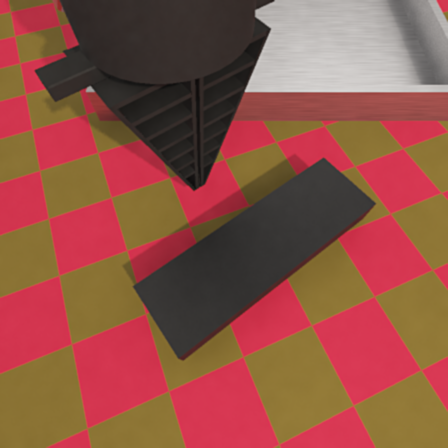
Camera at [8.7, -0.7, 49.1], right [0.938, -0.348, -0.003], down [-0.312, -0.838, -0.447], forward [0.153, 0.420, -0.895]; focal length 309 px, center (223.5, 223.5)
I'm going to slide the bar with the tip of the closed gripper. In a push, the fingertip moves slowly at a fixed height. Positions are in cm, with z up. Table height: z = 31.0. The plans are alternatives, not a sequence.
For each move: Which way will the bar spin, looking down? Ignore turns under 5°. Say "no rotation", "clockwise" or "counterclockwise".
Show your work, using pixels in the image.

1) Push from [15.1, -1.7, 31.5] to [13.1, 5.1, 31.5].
Center of mass: [260, 248]
Path: [345, 351] to [259, 251]
The line of the push goes through the center of mass.
That leaves almost no lever to turn it.
Answer: no rotation

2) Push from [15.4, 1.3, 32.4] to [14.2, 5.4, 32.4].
Center of mass: [260, 248]
Path: [327, 292] to [275, 235]
Looking along the push, its line passes 1.2 cm right of the center of mass.
Pushing on the right turns it counterclockwise.
Answer: counterclockwise

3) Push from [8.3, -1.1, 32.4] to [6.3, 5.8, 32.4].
Center of mass: [260, 248]
Path: [220, 389] to [144, 273]
Looking along the push, its line passes 6.3 cm left of the center of mass.
Pushing on the left turns it clockwise.
Answer: clockwise

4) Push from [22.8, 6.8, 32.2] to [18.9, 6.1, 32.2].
Center of mass: [260, 248]
Path: [384, 176] to [339, 202]
The line of the push goes through the center of mass.
That leaves almost no lever to turn it.
Answer: no rotation

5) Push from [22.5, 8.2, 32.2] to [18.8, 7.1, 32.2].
Center of mass: [260, 248]
Path: [369, 161] to [328, 191]
Looking along the push, its line passes 0.4 cm right of the center of mass.
That leaves almost no lever to turn it.
Answer: no rotation
